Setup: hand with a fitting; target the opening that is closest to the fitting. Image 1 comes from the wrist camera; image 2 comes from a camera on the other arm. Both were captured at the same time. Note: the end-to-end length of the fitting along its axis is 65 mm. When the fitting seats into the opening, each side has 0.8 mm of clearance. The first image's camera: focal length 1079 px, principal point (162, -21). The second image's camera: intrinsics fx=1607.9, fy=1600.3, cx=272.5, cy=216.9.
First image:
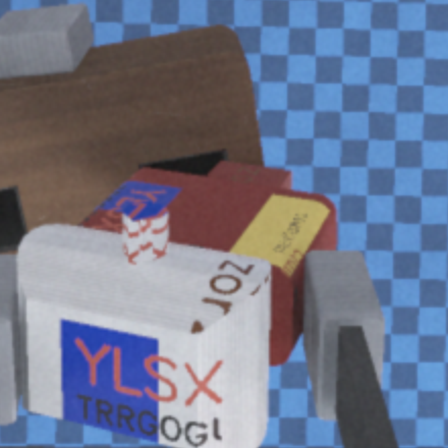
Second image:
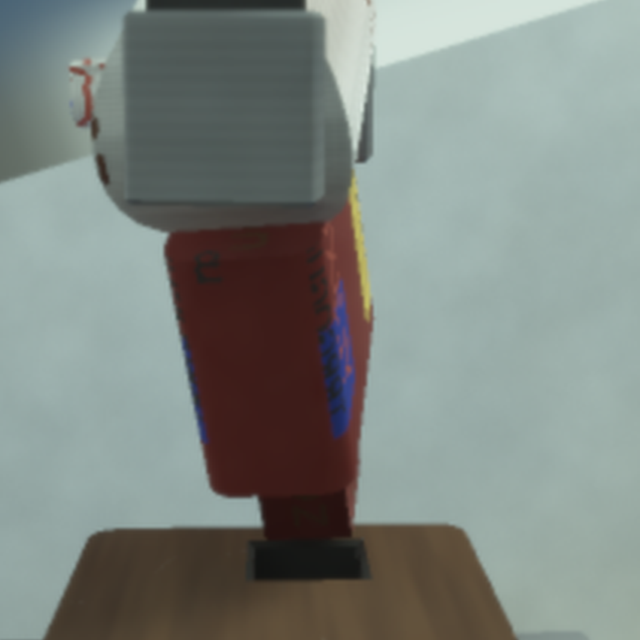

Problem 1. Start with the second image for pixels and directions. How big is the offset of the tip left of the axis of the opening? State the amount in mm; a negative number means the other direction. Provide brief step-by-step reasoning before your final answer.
Tip at (314, 503), opening at (307, 558)
Gap along the axis ≈ 3.1 mm
Pushed straight in, it lands at (315, 529)
Its miss has a component of 8.3 px right
Scale that way ≈ 9.0 px/mm
Offset = 8.3 / 9.0 = 0.9 mm
Answer: -0.9
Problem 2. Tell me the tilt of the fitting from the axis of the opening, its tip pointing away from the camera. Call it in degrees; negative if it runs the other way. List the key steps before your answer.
If it were straight, the fitting would be seen about 77° from end-on
It's seen about 53° from end-on
Its back end leans 77 - 53 = 24° closer to the camera, so its tip points farther from the camera
Answer: 24
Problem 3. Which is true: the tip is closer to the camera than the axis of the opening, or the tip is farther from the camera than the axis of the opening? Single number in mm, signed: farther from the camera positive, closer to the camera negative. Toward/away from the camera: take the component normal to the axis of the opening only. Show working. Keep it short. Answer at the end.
The second image: tip at (314, 503), opening at (307, 558)
The first image: tip at (256, 189), opening at (187, 188)
Let g be the gap along the axis, d the offset away from the second image's camera, and s the offset to the right in the second image
s ≈ 0.9 mm
In the second image it looks 6.3 mm out along the axis: 0.96 g + 0.26 d = 6.3
In the first image it looks 12.3 mm across the axis (right is positive): 1.0 d - 0.02 s = 12.3
Solving: g = 3.2 mm, d = 12.3 mm
Answer: 12.3
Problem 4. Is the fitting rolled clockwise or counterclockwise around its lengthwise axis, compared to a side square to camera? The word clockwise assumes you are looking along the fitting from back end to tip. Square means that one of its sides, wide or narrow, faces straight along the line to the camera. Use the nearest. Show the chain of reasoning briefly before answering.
Across its tip, its midline runs from (274, 504) to (354, 501)
Square to the camera, that would run from (274, 509) to (354, 496)
So it's rolled about 11° clockwise
Answer: Clockwise
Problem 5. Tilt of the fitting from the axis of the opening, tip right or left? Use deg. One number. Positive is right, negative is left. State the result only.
7
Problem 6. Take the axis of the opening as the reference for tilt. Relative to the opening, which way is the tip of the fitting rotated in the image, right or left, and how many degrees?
Right, 7 degrees
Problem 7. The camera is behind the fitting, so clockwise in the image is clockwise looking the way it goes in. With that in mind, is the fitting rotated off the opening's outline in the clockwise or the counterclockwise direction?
It's rotated off in the clockwise direction.
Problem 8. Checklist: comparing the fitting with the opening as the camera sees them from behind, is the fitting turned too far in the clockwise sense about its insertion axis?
Yes
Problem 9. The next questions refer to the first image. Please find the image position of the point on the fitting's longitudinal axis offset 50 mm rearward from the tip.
(153, 320)
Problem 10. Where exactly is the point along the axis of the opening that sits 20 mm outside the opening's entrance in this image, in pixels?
(197, 241)
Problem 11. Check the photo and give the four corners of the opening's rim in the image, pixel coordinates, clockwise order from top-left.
(142, 167), (223, 152), (232, 208), (153, 222)
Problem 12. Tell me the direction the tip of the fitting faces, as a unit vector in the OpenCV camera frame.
[0.37, -0.19, 0.91]
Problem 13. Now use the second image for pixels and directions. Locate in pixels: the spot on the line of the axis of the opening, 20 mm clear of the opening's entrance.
(304, 374)
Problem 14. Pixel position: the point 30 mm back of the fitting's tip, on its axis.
(278, 279)
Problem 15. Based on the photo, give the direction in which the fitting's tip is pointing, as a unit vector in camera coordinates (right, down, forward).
[0.14, 0.88, 0.46]
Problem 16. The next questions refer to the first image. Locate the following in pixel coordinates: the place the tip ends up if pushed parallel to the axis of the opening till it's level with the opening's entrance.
(254, 182)
